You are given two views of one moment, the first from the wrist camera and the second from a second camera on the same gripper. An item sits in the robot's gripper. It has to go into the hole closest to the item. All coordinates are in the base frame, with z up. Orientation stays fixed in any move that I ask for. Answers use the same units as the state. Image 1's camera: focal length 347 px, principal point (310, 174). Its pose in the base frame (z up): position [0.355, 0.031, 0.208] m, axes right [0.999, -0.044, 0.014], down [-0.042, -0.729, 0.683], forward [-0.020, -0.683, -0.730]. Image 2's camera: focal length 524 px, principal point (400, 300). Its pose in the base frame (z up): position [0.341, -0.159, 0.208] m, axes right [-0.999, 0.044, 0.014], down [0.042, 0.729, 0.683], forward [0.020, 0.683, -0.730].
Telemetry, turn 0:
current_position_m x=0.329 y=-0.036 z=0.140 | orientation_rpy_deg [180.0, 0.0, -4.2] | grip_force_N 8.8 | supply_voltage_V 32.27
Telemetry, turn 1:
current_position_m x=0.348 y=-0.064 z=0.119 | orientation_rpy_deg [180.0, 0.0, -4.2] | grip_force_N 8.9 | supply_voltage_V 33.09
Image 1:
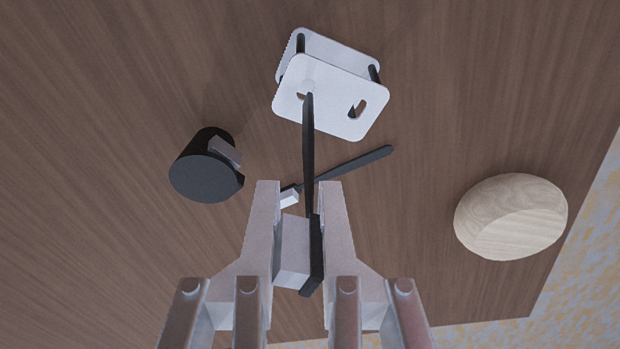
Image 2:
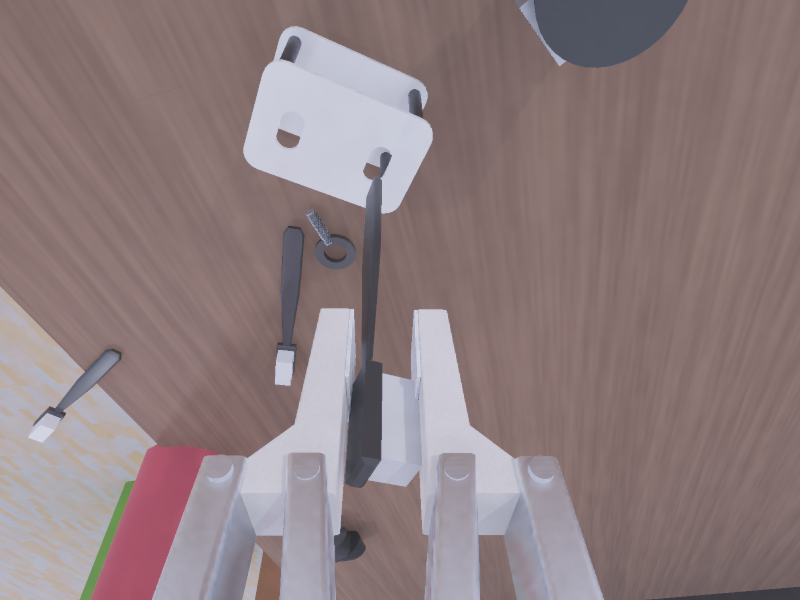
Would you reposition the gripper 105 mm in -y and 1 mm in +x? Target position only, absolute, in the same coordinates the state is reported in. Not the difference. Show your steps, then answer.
Now at x=0.348 y=-0.064 z=0.119
Move by x=0.001 y=-0.105 z=0.000
x: 0.348 + 0.001 = 0.349
y: -0.064 - 0.105 = -0.169
z: 0.119 + 0.000 = 0.119
=> x=0.349 y=-0.169 z=0.119

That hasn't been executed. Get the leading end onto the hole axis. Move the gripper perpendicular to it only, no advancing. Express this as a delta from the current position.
x=-0.001 y=-0.002 z=0.000

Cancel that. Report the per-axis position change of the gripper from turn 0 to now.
x=0.019 y=-0.028 z=-0.021
